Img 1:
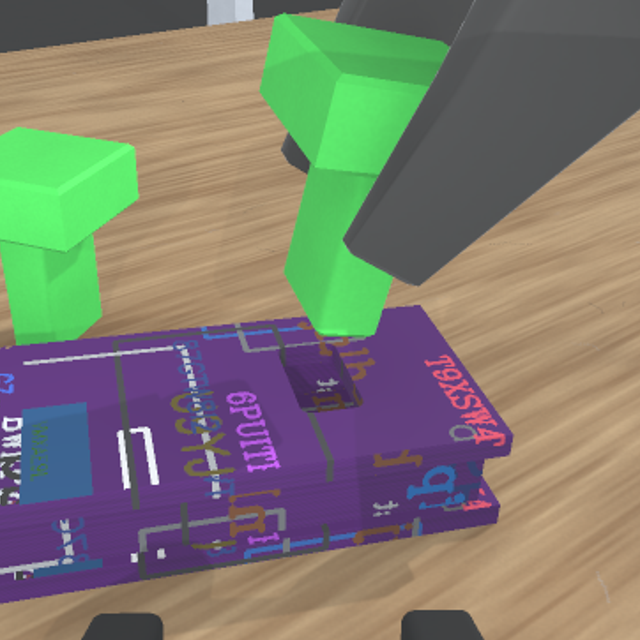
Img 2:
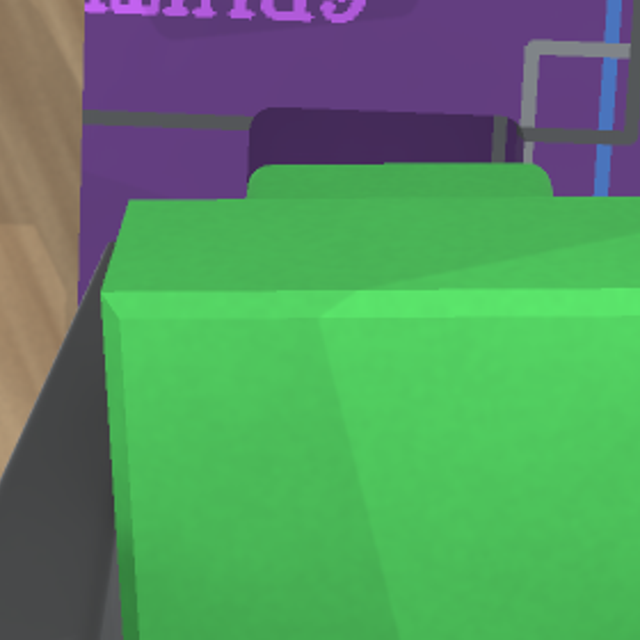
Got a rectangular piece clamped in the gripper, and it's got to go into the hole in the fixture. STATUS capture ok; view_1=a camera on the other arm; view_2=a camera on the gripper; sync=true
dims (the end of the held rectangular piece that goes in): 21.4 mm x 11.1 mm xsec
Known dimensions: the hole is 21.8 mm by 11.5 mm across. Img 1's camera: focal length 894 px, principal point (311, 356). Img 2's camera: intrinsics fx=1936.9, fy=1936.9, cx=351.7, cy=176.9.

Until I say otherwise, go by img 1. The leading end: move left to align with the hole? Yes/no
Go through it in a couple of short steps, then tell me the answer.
Leading end at (326, 306), hole at (318, 375)
Gap along the axis ≈ 14.5 mm
Pushed straight in, it lands at (323, 375)
Its miss has a component of 4.3 px right
Scale that way ≈ 5.45 px/mm
Offset = 4.3 / 5.45 = 0.8 mm
Final answer: yes
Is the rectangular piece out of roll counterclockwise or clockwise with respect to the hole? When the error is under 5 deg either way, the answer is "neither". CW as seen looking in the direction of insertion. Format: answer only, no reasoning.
neither
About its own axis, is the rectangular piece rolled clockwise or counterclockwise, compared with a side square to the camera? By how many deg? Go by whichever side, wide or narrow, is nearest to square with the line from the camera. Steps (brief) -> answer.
Across its leading end, its midline runs from (303, 305) to (348, 307)
Square to the camera, that would run from (302, 299) to (350, 313)
So it's rolled about 26° counterclockwise
Final answer: counterclockwise, 26 deg
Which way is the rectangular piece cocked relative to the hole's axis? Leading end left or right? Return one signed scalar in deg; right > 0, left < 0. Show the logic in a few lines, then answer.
Leading end at (326, 306)
30 mm back along its center line: (372, 145)
If it were straight, that would be at (333, 139)
The difference has a component of 39.1 px right
At about 6.37 px/mm, that's 39.1 / 6.37 = 6.1 mm
Its back end leans asin(6.1 / 30) = 12° that way, so its leading end points left
Final answer: -12
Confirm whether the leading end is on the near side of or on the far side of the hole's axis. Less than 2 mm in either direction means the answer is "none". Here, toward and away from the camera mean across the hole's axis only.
none
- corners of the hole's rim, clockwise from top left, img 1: (275, 348), (333, 342), (366, 406), (302, 414)
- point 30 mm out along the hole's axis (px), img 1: (324, 225)
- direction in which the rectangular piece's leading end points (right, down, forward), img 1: [-0.23, 0.82, 0.53]
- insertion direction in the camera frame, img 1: [-0.03, 0.84, 0.54]
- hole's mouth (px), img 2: (384, 182)
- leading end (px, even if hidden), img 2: (399, 229)
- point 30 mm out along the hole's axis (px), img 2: (417, 265)
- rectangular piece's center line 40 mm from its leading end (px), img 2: (408, 523)
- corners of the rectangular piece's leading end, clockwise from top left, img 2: (265, 174), (532, 172), (530, 283), (268, 285)
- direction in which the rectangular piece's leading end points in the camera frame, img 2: [0.01, -0.36, 0.93]
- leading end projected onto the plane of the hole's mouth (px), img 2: (384, 193)
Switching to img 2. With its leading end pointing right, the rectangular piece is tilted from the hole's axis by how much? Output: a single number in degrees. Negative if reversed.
4
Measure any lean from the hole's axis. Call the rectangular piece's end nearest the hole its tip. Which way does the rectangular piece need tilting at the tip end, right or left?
Left
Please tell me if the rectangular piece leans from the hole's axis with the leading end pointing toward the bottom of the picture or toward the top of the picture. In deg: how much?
up, 11 deg
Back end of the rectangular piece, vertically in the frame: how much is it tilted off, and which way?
11°, down
